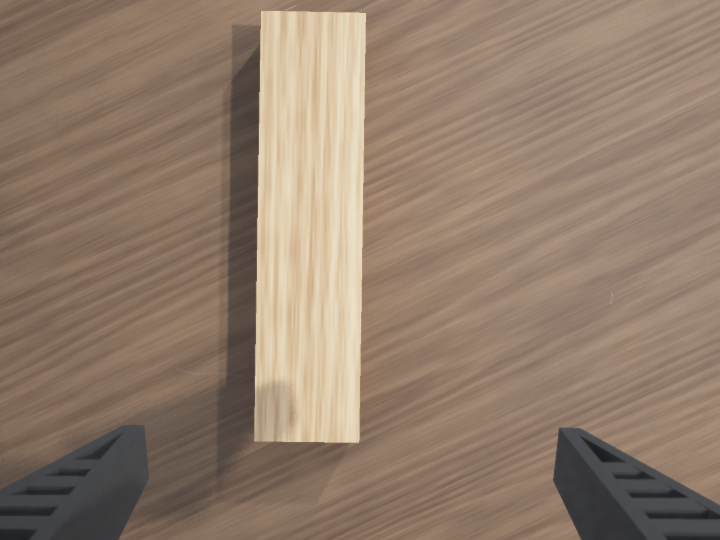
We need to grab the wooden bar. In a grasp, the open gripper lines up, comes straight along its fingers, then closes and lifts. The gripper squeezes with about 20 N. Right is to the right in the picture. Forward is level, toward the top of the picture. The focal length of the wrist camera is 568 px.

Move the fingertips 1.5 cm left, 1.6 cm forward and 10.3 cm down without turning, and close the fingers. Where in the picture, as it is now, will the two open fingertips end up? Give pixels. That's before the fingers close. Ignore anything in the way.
[206, 326] and [424, 327]

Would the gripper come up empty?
No
